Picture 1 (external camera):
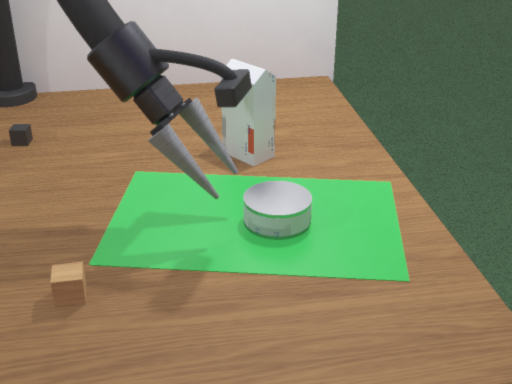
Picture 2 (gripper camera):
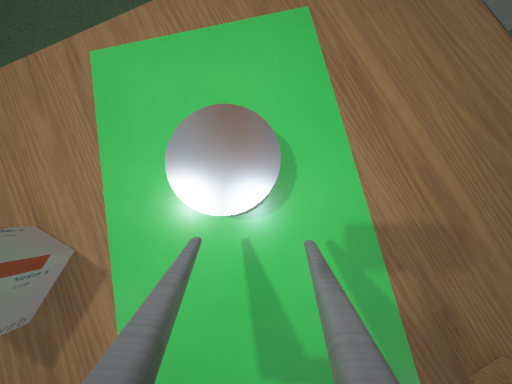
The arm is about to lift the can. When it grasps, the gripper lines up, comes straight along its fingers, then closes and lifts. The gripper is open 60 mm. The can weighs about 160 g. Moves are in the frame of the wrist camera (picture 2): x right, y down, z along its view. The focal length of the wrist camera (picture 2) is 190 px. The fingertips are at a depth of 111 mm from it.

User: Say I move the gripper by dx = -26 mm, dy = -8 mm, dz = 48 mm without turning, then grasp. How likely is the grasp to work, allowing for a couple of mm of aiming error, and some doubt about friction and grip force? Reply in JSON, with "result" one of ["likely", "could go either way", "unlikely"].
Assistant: {"result": "unlikely"}

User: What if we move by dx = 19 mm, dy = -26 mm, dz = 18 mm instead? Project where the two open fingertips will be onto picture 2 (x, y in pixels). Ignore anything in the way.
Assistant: (237, 195) and (325, 196)

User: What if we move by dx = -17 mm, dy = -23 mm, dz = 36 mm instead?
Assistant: (192, 198) and (269, 199)

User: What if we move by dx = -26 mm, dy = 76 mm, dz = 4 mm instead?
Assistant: (160, 362) and (259, 366)

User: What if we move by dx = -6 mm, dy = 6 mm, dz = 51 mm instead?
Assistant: (211, 232) and (281, 233)

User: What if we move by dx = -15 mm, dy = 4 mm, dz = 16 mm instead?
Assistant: (185, 240) and (275, 242)

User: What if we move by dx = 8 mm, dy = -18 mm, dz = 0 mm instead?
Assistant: (215, 208) and (318, 210)

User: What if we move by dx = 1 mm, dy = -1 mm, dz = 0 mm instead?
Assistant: (203, 238) and (305, 240)

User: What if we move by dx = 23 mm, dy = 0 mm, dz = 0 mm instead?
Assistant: (240, 239) and (343, 242)
